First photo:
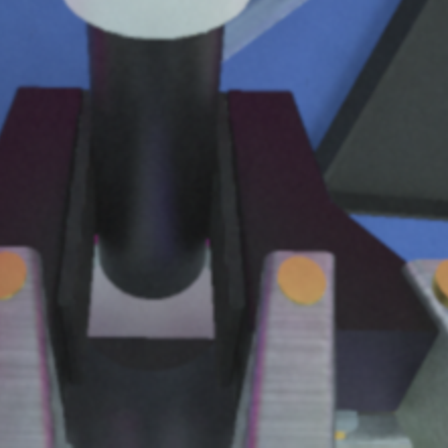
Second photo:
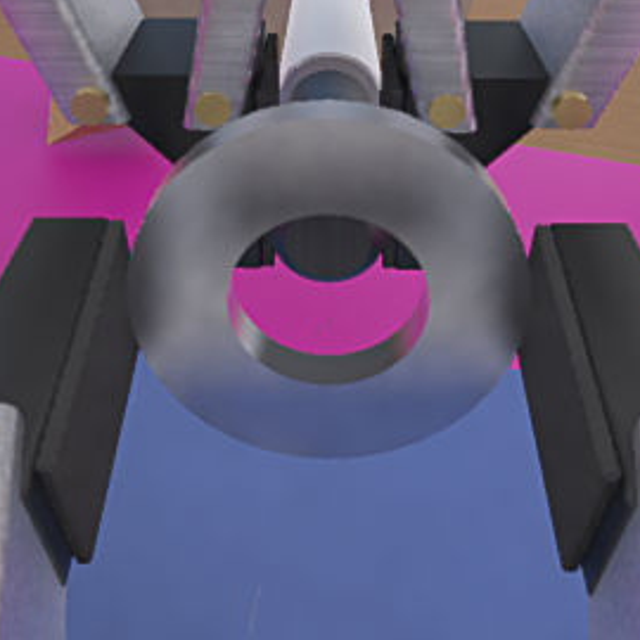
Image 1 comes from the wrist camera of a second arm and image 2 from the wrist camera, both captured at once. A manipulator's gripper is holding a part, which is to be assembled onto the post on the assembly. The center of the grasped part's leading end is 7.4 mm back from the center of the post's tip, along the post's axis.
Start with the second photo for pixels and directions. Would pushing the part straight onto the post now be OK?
Yes. It's lined up and straight, so guide it straight on.
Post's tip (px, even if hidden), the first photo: (152, 257)
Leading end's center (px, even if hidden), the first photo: (151, 290)
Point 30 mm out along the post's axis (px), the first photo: (150, 374)
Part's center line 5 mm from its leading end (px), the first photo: (151, 310)
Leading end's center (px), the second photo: (328, 276)
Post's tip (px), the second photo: (328, 242)
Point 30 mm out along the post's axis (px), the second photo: (326, 418)
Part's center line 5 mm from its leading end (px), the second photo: (327, 301)
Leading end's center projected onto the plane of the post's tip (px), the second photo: (328, 242)
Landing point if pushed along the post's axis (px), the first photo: (152, 257)
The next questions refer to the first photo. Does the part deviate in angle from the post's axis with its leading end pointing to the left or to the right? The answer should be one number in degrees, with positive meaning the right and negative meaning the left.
0
